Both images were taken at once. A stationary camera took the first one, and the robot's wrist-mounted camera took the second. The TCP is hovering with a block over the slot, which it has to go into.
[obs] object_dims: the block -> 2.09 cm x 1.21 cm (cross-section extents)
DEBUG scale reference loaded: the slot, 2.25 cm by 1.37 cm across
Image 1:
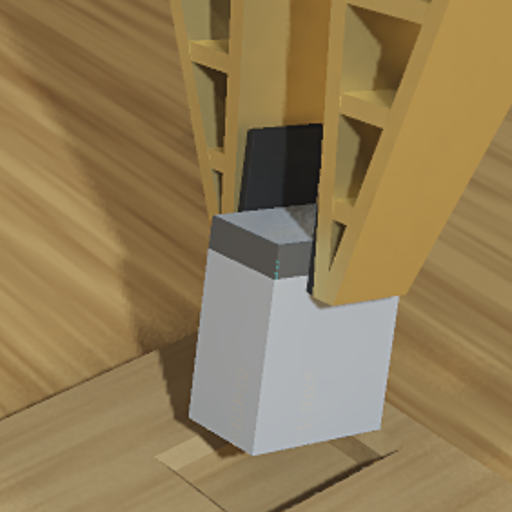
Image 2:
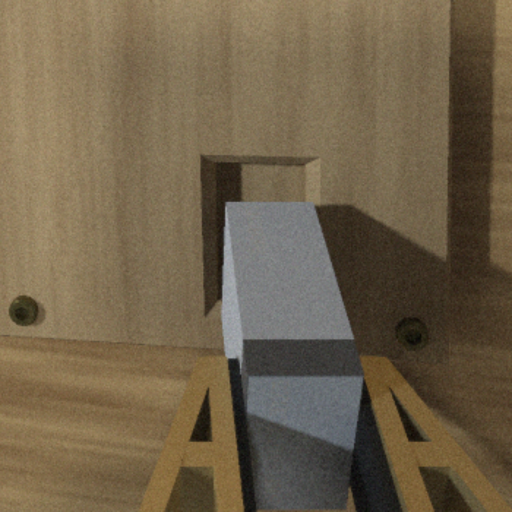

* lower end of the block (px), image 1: (284, 424)
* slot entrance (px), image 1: (280, 451)
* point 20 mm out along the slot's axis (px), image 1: (286, 317)
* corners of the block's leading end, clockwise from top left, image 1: (188, 418), (313, 394), (379, 430), (252, 456)
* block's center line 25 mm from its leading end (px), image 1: (309, 232)
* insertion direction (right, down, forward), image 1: [0.03, 0.89, 0.45]
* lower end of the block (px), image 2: (265, 260)
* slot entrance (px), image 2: (260, 240)
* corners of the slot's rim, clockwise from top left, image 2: (213, 167), (306, 169), (308, 313), (216, 308)
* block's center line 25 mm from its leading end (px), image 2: (297, 433)
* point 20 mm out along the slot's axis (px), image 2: (260, 328)
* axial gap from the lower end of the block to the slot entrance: 3.3 mm
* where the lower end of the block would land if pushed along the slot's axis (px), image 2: (265, 248)
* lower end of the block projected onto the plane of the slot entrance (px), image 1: (283, 445)

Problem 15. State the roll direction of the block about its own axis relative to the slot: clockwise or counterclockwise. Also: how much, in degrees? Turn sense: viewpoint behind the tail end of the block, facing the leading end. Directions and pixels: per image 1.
clockwise, 2.8°

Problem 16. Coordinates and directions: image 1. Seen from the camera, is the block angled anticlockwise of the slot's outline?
No

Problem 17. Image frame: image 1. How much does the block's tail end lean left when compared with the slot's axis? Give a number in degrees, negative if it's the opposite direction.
-4.3

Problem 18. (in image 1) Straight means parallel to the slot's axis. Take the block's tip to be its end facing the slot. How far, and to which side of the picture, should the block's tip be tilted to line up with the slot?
4.3° to the right

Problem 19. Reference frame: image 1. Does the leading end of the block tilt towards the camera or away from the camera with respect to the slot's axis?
towards

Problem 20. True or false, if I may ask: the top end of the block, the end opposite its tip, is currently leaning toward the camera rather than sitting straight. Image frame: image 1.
False

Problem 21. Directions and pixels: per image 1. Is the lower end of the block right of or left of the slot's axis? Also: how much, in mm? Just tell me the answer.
right, 0.4 mm

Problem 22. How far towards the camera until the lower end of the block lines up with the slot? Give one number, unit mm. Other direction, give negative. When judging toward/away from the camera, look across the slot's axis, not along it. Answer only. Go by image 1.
1.3

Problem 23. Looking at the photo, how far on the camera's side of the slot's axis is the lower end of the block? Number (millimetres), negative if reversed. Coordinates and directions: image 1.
-1.3
